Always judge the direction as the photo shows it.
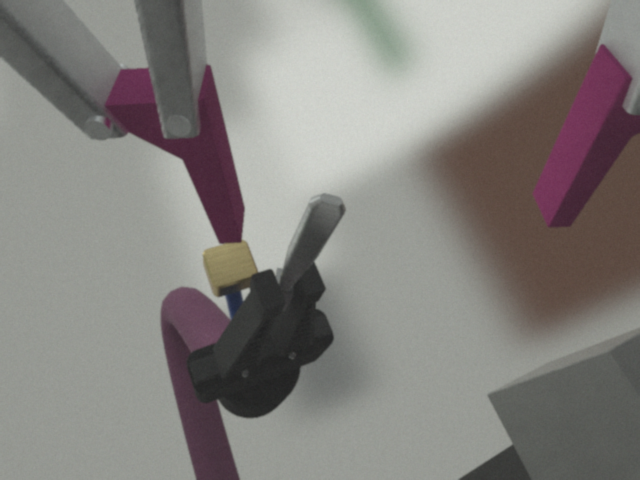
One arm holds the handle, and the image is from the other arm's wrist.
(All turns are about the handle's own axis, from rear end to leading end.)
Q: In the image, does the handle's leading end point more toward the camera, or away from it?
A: toward
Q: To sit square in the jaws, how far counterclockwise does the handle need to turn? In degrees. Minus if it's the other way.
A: +30
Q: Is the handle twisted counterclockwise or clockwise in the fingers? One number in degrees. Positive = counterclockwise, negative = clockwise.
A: -30
